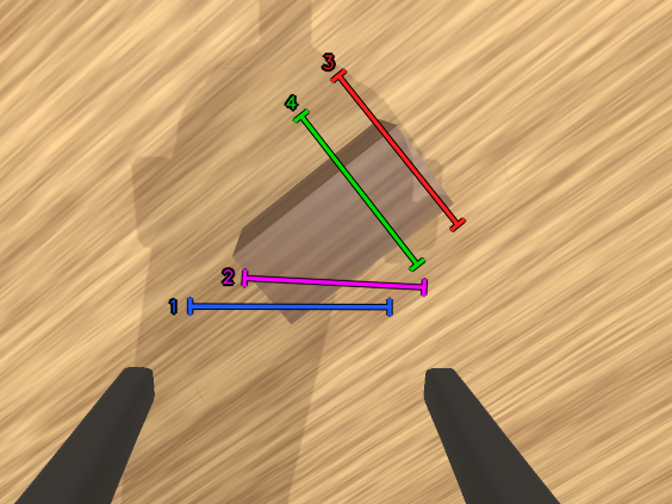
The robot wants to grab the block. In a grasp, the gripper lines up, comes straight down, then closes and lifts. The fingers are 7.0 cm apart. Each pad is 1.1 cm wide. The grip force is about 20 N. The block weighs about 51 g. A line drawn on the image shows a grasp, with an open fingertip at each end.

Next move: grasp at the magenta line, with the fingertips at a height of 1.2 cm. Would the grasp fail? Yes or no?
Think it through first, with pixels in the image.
Open fingertips: (244, 278) and (424, 287)
Way in: clear.
The fingers overlap it by 2.8 cm from their tips.
They meet a corner or a slope.
That's too steep for friction to hold.
Answer: Yes
